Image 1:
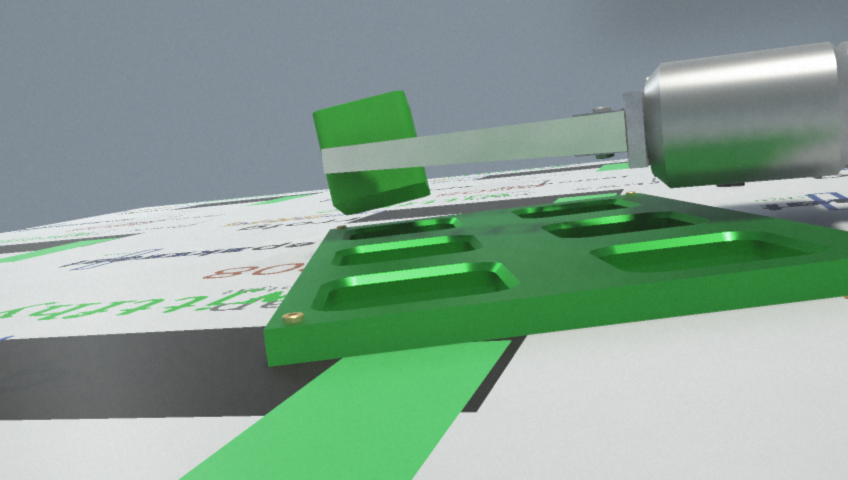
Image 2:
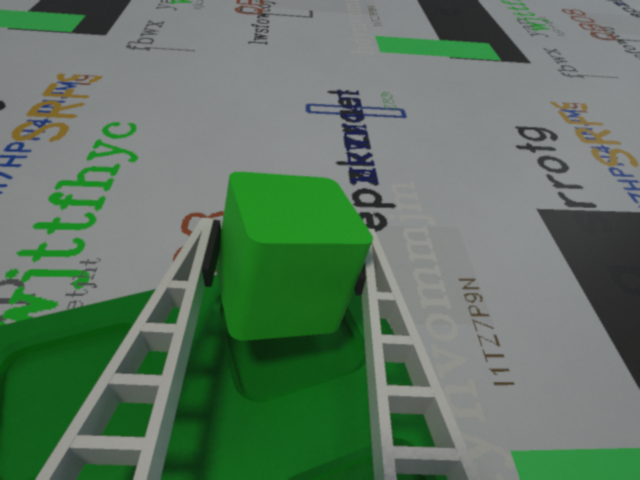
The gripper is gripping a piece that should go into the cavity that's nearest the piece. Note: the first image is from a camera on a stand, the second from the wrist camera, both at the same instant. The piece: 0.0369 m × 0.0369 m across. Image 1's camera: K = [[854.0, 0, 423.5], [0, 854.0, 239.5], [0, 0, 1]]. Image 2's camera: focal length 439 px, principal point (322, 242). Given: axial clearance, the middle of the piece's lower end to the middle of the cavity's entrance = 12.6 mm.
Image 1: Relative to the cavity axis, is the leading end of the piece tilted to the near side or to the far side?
near side
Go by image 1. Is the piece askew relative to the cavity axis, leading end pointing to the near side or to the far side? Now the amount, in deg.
13 degrees to the near side
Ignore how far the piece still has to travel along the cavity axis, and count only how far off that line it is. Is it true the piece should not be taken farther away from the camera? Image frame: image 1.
No
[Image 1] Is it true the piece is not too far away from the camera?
Yes
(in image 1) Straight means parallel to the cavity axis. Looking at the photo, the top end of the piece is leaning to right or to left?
left
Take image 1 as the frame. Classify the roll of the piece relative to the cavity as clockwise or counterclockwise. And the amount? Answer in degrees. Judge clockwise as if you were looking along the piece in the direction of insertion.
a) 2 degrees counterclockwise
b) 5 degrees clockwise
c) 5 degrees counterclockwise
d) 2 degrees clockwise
b
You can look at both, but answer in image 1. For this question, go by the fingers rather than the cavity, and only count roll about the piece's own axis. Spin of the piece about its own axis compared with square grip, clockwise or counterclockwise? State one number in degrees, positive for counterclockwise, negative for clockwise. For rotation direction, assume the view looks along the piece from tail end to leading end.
18
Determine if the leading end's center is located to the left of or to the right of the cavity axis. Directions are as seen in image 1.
left
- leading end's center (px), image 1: (383, 199)
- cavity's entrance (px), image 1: (402, 228)
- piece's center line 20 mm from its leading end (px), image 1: (372, 152)
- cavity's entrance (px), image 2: (289, 327)
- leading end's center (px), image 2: (275, 295)
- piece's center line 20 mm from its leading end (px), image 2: (287, 250)
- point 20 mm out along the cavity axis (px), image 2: (291, 293)
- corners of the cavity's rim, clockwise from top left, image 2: (215, 295), (322, 268), (369, 361), (245, 402)
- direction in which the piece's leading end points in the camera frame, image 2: [-0.25, 0.79, 0.56]
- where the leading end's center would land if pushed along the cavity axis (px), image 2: (275, 316)
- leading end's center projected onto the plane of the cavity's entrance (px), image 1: (387, 230)
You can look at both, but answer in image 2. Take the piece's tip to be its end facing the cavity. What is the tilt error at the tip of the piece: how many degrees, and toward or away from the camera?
10° toward the camera
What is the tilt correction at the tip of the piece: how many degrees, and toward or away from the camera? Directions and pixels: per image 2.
10° away from the camera
